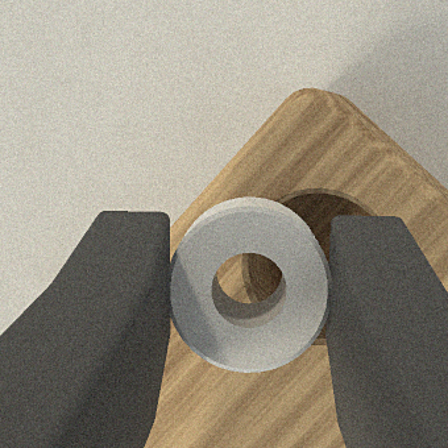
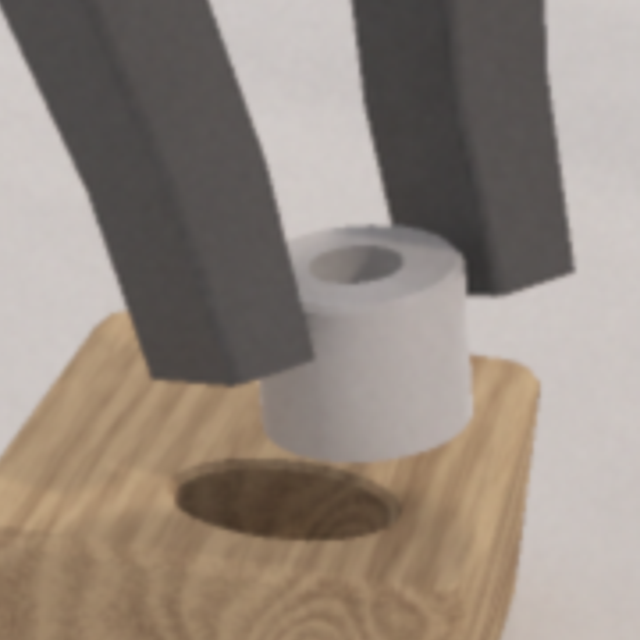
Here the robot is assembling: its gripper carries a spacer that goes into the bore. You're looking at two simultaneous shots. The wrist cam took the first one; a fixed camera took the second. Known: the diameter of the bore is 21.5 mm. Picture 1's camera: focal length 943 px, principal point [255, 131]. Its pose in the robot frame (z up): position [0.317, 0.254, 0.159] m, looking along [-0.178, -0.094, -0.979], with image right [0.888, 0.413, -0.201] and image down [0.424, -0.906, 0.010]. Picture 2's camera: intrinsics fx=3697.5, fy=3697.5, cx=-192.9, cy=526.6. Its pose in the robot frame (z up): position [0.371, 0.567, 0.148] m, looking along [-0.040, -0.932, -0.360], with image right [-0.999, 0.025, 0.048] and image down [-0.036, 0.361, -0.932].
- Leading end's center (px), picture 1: [249, 270]
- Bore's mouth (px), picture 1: [318, 266]
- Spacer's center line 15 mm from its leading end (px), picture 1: [249, 288]
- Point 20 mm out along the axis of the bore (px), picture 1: [296, 290]
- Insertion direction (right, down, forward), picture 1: [0.20, -0.01, 0.98]
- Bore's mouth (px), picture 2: [283, 498]
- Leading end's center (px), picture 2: [367, 415]
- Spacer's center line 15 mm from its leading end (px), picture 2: [356, 276]
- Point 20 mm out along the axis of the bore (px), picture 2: [302, 305]
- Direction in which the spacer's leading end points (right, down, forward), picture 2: [0.13, 0.89, 0.45]
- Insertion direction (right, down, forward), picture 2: [-0.05, 0.93, 0.36]
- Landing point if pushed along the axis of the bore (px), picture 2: [359, 489]
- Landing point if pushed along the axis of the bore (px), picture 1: [260, 262]
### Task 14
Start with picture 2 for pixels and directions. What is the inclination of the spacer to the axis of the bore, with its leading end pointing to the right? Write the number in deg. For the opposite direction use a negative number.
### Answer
9
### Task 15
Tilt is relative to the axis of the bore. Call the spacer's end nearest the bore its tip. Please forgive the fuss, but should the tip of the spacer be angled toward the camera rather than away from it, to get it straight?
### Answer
Yes
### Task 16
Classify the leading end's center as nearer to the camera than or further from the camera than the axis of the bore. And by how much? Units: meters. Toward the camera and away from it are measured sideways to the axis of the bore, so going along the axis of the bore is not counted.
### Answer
Further, 0.005 m
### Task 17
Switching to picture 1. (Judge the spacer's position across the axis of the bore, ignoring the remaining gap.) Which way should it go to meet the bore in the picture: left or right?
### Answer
Right
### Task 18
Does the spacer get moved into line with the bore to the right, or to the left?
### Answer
right
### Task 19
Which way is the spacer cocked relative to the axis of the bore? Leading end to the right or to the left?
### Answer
Left
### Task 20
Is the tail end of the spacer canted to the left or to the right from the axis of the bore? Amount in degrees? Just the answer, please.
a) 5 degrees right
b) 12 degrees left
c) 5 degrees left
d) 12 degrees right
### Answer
d
